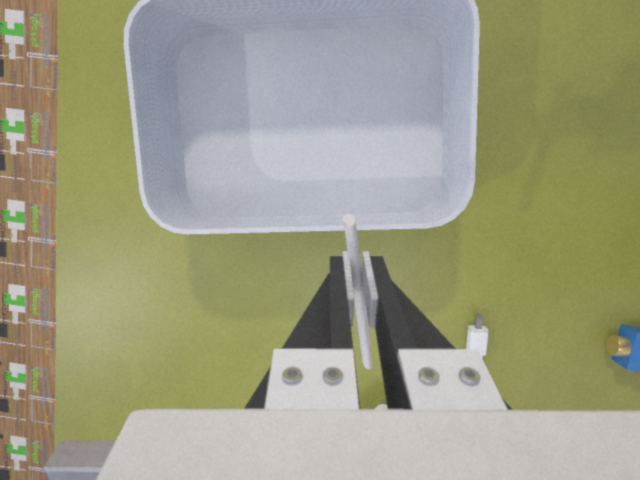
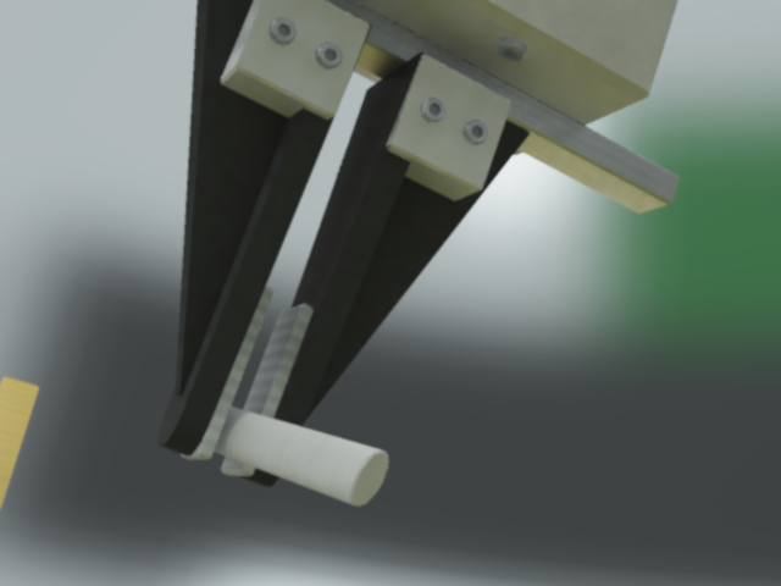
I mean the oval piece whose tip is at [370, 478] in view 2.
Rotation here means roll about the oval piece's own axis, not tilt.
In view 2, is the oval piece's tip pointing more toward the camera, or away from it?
toward

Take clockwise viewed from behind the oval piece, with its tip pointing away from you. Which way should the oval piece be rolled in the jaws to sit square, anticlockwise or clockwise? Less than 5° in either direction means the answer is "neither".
clockwise
